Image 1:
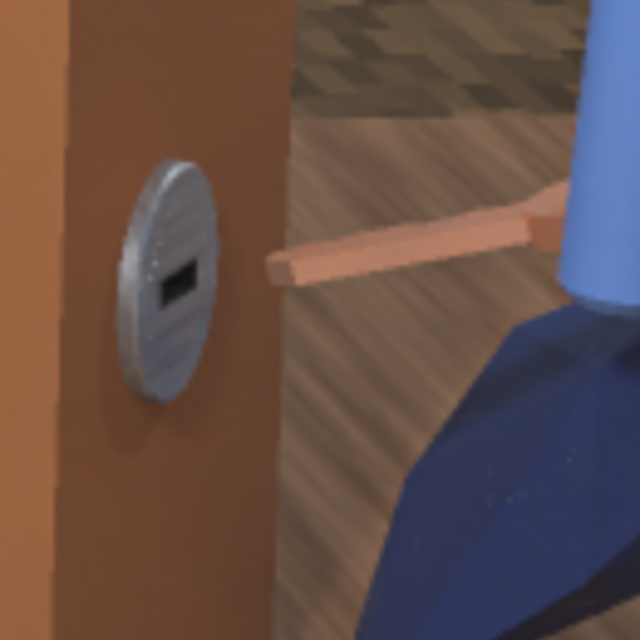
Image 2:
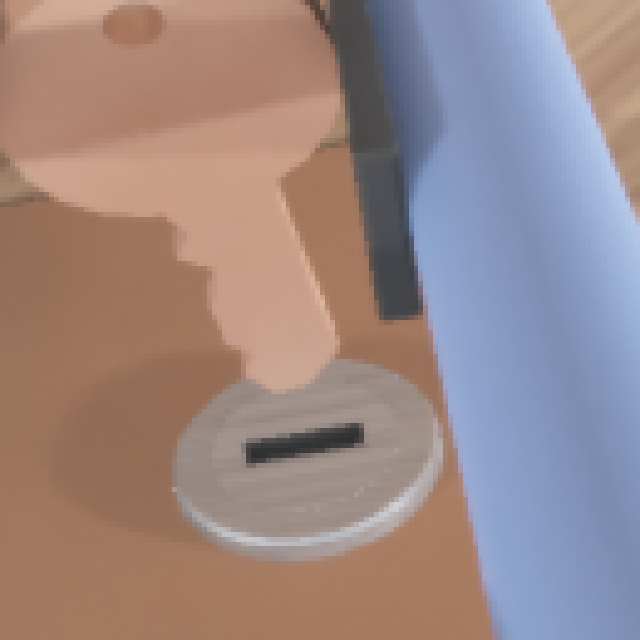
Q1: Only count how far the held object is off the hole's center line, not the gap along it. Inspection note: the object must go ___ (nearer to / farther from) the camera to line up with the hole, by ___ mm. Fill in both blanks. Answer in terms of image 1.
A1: Farther from, 1 mm
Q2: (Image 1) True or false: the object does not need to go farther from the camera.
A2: False
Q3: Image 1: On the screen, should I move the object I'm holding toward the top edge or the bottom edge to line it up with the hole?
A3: bottom
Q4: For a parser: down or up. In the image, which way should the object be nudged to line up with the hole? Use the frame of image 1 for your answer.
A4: down
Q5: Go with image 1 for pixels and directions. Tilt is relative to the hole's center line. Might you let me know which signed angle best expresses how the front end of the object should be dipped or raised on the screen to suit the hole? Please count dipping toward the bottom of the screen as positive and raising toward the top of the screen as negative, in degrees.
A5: -18°
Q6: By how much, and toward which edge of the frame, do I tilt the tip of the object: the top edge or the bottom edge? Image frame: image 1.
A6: 18° toward the top edge
